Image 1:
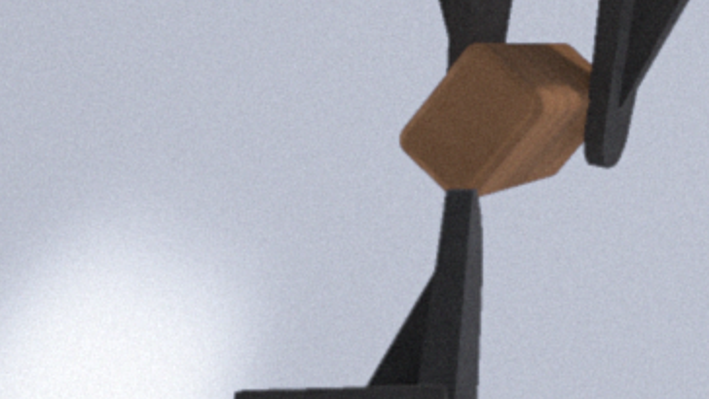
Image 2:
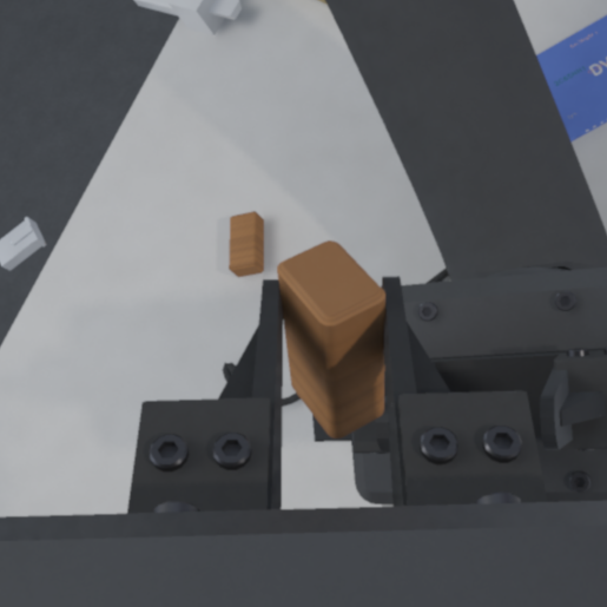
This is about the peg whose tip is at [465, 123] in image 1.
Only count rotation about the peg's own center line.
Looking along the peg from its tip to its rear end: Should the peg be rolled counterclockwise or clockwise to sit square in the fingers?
counterclockwise
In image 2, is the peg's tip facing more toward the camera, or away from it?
away
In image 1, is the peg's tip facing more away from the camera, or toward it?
toward
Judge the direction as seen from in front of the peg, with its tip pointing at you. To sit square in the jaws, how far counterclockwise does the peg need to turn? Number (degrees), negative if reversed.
+31
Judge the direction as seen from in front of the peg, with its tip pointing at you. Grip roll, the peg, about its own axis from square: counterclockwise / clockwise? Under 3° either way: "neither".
clockwise
